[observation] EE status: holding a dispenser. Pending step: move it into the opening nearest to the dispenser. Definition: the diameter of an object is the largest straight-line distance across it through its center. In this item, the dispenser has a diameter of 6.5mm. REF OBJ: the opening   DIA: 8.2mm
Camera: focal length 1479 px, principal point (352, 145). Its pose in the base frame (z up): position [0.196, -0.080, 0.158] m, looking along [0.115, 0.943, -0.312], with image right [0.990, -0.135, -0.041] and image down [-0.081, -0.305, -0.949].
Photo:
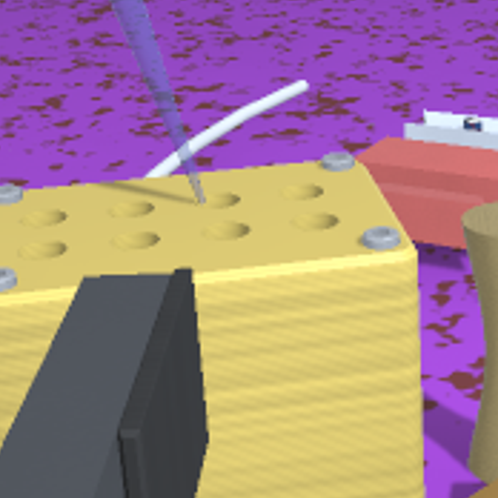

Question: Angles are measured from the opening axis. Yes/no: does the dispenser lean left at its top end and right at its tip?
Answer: yes
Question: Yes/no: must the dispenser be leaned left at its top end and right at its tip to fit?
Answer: no
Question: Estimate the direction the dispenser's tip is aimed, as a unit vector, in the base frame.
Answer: [0.25, 0.10, -0.96]
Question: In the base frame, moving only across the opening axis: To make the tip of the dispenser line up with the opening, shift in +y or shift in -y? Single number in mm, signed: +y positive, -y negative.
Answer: 1.0
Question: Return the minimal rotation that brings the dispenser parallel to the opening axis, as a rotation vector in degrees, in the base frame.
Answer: [-6, 15, 0]
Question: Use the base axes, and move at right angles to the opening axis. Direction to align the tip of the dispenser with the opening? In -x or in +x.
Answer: +x
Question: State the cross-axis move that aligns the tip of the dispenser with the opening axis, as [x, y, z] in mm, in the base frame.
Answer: [2.6, 1.0, 0.0]
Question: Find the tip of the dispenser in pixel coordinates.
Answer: (202, 202)
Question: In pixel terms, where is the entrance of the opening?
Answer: (216, 200)
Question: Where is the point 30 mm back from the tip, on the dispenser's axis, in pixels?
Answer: (145, 50)
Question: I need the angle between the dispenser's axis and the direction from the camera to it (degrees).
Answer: 65°
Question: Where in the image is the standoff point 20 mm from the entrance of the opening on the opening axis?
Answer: (208, 92)
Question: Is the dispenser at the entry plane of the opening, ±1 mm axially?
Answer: yes
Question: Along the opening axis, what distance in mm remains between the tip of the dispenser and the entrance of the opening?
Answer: 0.3 mm
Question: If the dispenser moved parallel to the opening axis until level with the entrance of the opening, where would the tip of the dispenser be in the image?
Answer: (202, 203)
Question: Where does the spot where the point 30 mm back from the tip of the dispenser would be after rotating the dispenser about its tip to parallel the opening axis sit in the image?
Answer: (189, 36)
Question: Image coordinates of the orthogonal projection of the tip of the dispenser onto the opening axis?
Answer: (216, 199)
